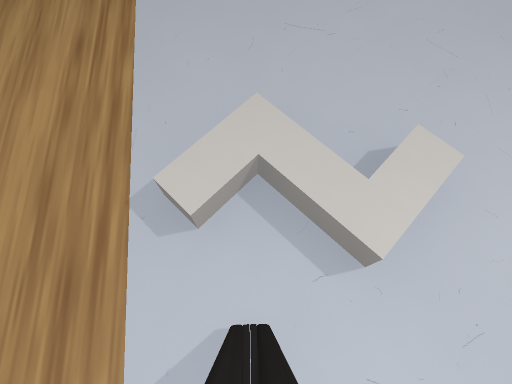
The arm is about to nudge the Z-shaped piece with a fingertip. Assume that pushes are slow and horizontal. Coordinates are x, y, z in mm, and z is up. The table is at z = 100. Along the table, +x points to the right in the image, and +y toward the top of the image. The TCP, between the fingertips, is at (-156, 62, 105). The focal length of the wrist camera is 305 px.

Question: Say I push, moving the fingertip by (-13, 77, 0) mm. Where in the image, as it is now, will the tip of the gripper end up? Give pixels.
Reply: (224, 153)

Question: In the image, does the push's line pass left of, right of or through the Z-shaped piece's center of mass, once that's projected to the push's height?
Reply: Left of it

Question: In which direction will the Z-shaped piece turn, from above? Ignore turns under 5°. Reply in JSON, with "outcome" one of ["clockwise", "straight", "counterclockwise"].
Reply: {"outcome": "clockwise"}
